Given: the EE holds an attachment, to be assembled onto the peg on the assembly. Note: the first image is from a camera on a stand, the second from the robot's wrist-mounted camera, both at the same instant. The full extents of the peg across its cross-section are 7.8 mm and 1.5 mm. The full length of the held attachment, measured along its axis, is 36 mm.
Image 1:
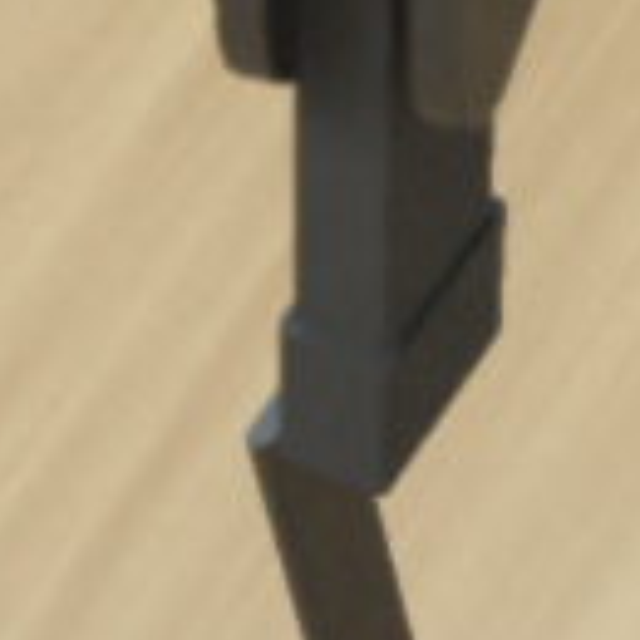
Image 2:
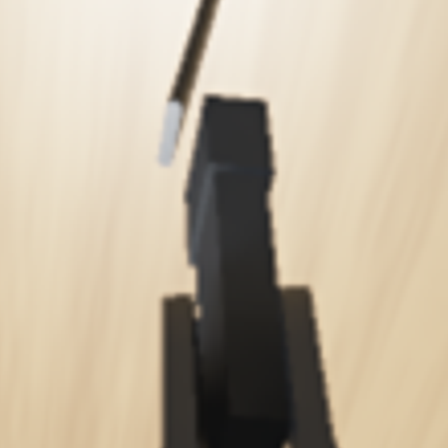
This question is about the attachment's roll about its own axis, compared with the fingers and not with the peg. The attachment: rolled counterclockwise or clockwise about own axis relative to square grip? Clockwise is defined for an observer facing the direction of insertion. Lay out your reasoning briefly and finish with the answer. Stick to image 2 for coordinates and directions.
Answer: Across its leading end, its midline runs from x=192, y=144 to x=256, y=150
Square in the fingers, that would run from x=192, y=149 to x=256, y=144
So it's rolled about 13° clockwise
=> Clockwise

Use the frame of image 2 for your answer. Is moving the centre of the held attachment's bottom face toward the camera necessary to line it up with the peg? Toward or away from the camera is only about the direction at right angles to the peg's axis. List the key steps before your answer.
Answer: Image 2: leading end at x=224, y=147, peg at x=169, y=135
Image 1: leading end at x=390, y=393, peg at x=291, y=390
Let g be the gap along the axis, d the offset away from image 2's camera, and s the offset to the right in image 2
s ≈ 5.2 mm
In image 2 it looks -0.5 mm out along the axis: 0.63 g + 0.78 d - 0.02 s = -0.5
In image 1 it looks -1.3 mm out along the axis: 0.71 g - 0.51 d - 0.49 s = -1.3
Solving: g = 0.9 mm, d = -1.2 mm
=> No

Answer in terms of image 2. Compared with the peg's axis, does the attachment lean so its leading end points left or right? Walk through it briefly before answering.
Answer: Leading end at x=224, y=147
30 mm back along its center line: x=243, y=398
If it were straight, that would be at x=162, y=386
The difference has a component of 81.4 px right
At about 13.1 px/mm, that's 81.4 / 13.1 = 6.2 mm
Its back end leans asin(6.2 / 30) = 12° that way, so its leading end points left
=> Left
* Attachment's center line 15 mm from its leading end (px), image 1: x=395, y=191
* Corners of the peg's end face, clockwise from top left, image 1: x=315, y=333, x=341, y=341, x=266, y=448, x=239, y=440
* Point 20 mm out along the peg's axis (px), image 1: x=209, y=90
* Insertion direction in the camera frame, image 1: [0.04, 0.64, 0.77]
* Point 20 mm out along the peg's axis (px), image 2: x=124, y=282
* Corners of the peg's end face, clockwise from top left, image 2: x=166, y=101, x=182, y=104, x=171, y=168, x=156, y=165
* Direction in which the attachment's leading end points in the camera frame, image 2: [-0.04, -0.71, 0.70]
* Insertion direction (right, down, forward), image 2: [0.17, -0.68, 0.72]
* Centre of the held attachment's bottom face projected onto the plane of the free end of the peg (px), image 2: x=226, y=141
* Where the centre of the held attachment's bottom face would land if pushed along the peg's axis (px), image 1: x=393, y=405

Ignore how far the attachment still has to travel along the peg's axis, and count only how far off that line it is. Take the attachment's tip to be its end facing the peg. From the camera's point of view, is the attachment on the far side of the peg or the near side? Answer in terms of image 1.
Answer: The near side
